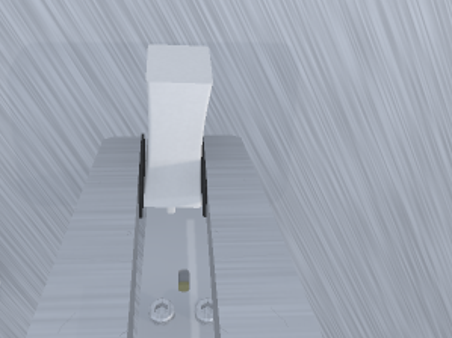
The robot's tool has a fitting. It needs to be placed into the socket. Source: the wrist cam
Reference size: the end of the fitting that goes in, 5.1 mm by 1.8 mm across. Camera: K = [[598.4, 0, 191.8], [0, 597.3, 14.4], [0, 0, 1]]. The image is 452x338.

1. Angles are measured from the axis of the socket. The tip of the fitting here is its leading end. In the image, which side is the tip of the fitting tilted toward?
Left
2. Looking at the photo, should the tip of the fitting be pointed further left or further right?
It should be pointed further right.
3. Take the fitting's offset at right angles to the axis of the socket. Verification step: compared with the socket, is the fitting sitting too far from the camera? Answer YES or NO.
NO
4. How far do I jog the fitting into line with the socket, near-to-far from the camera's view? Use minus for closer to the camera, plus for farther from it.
+2.0 mm
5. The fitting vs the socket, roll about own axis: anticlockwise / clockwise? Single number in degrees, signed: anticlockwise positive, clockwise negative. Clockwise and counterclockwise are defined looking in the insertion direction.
1
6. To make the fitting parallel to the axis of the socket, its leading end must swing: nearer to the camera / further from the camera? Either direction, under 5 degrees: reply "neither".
neither
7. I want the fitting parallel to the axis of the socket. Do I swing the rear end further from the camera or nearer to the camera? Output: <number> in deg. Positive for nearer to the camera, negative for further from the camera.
0
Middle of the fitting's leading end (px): (170, 204)
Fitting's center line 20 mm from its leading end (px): (175, 123)
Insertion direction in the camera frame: [-0.01, 0.89, 0.45]
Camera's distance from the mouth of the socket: 14.5 cm
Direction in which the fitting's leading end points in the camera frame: [-0.06, 0.89, 0.45]
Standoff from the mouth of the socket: 24.5 mm
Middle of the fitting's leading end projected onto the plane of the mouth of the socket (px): (171, 288)
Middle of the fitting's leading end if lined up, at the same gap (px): (184, 196)
